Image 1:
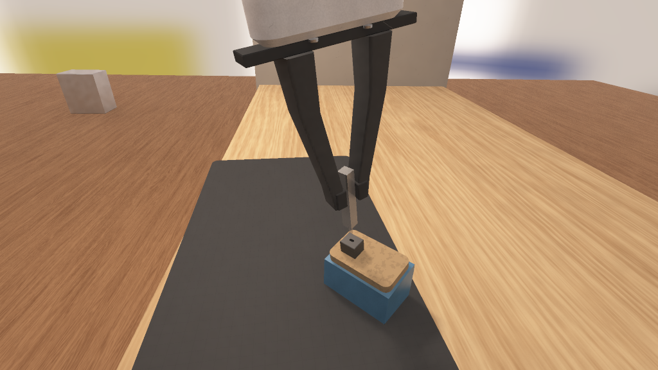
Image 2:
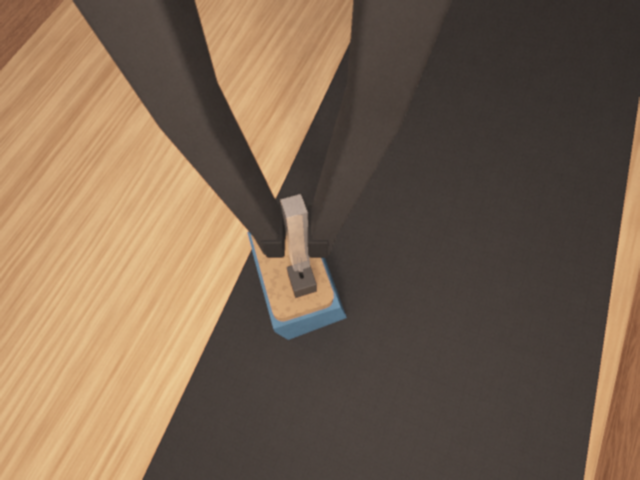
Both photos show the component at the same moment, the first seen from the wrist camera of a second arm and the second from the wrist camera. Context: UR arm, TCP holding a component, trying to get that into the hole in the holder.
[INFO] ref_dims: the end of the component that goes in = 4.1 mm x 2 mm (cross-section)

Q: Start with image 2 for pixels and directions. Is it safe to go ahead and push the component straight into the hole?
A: Yes. It's lined up and straight, so slide it straight in.

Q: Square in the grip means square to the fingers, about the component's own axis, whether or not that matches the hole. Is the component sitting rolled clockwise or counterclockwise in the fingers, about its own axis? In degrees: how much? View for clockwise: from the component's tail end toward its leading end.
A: Unclear from this view: somewhere between 7° counterclockwise and 42° counterclockwise. A closer look or another angle would help.
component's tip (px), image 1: x=350, y=232
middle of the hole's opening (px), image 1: x=351, y=240
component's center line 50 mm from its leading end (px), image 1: x=346, y=185
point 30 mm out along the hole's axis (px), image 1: x=349, y=214
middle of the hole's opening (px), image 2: x=301, y=275
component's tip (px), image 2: x=300, y=268
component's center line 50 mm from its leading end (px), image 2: x=295, y=222
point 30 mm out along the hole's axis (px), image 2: x=298, y=252
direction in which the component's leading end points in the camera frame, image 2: [0.00, 0.45, 0.89]
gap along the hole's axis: 10 mm
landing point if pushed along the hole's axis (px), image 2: x=301, y=275
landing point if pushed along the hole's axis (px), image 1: x=351, y=240
